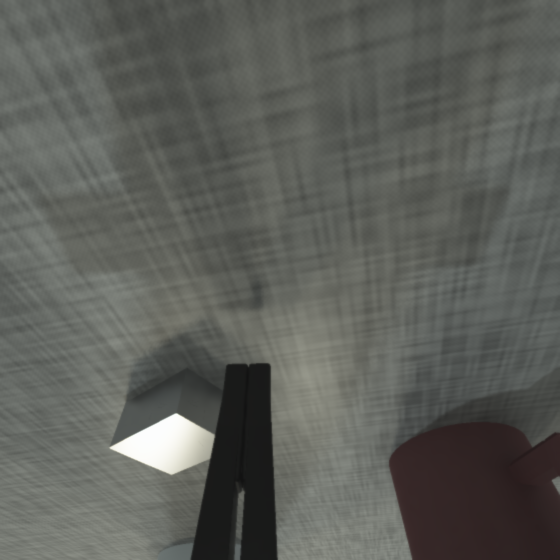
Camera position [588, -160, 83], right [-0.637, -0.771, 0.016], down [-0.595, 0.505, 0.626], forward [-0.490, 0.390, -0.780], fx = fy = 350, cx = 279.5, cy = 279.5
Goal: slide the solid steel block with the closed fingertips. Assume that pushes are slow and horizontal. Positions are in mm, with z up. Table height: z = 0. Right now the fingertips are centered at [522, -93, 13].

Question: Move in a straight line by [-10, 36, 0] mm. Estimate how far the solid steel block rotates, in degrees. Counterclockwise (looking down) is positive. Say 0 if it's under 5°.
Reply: 0
